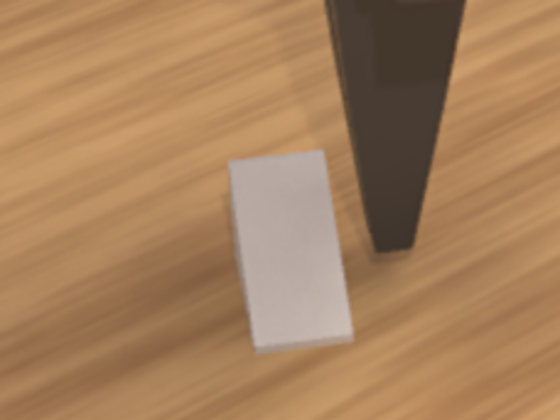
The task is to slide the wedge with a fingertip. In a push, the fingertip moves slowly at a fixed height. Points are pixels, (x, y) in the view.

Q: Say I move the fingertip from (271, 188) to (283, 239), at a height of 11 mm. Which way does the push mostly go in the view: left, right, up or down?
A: down

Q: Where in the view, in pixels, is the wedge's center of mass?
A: (287, 250)

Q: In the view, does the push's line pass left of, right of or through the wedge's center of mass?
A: Through it

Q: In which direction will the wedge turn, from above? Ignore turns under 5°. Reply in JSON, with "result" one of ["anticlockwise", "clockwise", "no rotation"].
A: {"result": "no rotation"}
